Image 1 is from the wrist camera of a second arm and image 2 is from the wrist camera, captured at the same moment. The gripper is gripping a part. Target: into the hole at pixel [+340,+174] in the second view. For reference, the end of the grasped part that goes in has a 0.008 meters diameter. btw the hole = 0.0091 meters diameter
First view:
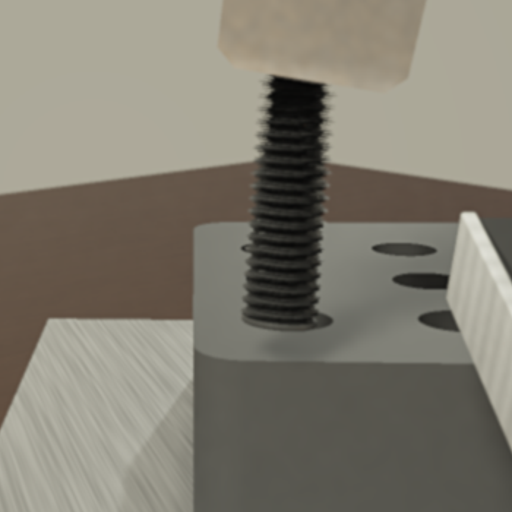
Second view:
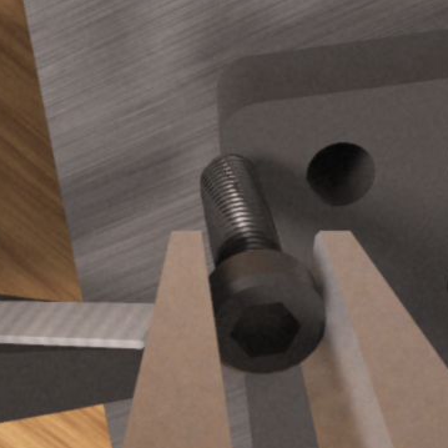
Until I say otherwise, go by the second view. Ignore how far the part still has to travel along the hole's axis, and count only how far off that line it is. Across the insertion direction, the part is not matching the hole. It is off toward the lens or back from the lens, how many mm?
Toward the lens, 5 mm.
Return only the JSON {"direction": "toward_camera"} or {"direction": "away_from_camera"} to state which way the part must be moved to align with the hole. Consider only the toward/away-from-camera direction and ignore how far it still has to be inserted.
{"direction": "away_from_camera"}
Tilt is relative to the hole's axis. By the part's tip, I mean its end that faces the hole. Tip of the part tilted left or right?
Left
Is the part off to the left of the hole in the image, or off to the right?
It's off to the left.
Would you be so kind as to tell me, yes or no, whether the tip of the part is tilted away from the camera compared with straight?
No
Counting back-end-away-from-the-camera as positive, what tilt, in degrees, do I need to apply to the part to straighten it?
-4 degrees
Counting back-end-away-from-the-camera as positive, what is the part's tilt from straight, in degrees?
4 degrees
